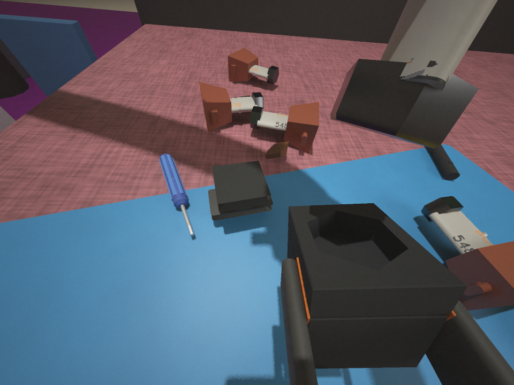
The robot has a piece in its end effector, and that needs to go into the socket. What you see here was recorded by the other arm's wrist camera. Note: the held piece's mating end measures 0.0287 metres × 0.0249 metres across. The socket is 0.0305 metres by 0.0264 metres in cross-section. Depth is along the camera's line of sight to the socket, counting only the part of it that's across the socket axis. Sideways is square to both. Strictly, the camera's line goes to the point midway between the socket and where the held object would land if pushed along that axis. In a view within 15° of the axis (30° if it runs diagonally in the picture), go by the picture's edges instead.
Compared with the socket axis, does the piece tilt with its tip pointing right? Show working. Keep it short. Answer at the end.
Tip at (374, 131)
20 mm back along its center line: (419, 45)
If it were straight, that would be at (393, 42)
The difference has a component of 28.2 px right
At about 5.37 px/mm, that's 28.2 / 5.37 = 5.3 mm
Its back end leans asin(5.3 / 20) = 15° that way, so its tip points left
So: no

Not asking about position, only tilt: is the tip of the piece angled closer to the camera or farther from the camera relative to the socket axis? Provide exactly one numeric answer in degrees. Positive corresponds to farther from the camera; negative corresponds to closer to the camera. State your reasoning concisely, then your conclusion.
If it were straight, the piece would be seen about 82° from end-on
It's seen about 91° from end-on
Its back end leans 91 - 82 = 9° farther from the camera, so its tip points closer to the camera
So: -9

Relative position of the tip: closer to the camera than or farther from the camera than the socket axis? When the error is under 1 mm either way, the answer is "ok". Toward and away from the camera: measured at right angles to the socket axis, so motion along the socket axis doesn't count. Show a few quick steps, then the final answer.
Tip at (374, 131), socket at (351, 233)
Gap along the axis ≈ 32.3 mm
Pushed straight in, it lands at (354, 227)
Its miss has a component of 7.2 px farther from the camera
Scale that way ≈ 1.64 px/mm
Offset = 7.2 / 1.64 = 4.4 mm
So: farther

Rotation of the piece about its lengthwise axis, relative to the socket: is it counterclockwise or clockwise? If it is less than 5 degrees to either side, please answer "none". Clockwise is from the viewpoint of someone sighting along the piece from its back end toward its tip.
clockwise

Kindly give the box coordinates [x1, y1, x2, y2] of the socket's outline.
[308, 211, 405, 267]

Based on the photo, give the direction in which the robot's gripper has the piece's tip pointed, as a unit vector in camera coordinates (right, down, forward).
[-0.26, 0.87, 0.42]

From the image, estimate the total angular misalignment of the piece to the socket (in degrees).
18
